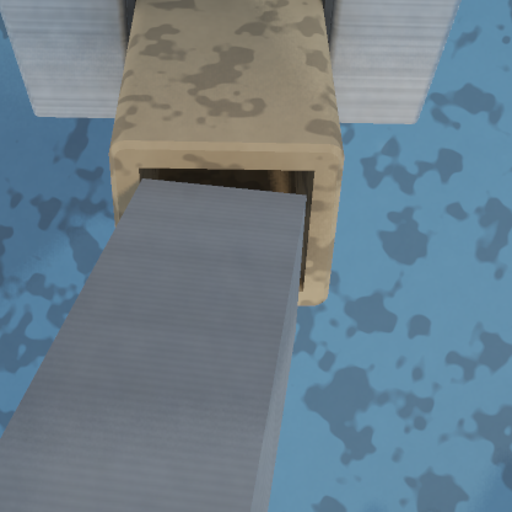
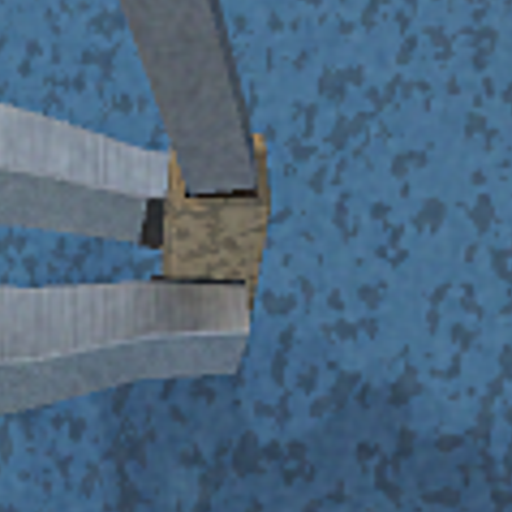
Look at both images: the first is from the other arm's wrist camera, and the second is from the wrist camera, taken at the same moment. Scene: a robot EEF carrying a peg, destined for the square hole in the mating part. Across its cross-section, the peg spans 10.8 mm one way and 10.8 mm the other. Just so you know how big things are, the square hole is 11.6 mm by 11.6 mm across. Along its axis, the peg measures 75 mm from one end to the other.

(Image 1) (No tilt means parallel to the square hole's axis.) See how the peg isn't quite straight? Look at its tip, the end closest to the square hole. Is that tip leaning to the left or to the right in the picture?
Right
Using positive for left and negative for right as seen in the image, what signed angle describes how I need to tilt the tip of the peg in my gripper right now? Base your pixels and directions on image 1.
8.8°
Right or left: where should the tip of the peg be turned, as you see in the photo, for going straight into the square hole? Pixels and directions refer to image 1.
left
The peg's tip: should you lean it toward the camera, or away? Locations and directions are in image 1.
toward
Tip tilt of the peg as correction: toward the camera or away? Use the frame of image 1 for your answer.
As correction, the tip should be tilted 13.0° toward the camera.
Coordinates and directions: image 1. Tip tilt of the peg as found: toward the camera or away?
As found, the tip is tilted 13.0° away from the camera.
